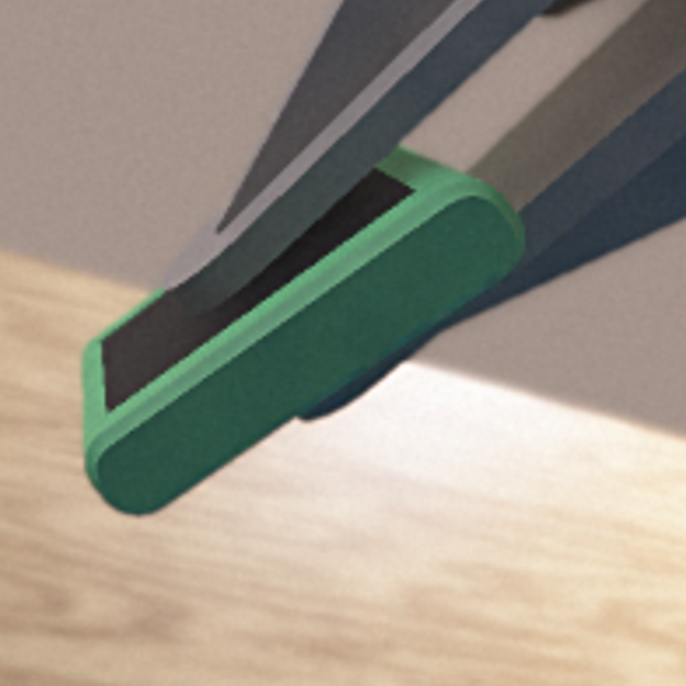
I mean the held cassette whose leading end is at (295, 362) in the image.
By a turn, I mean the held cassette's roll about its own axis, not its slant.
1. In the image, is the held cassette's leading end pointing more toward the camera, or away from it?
toward
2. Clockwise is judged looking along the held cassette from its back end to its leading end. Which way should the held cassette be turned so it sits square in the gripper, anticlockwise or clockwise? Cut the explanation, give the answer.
clockwise
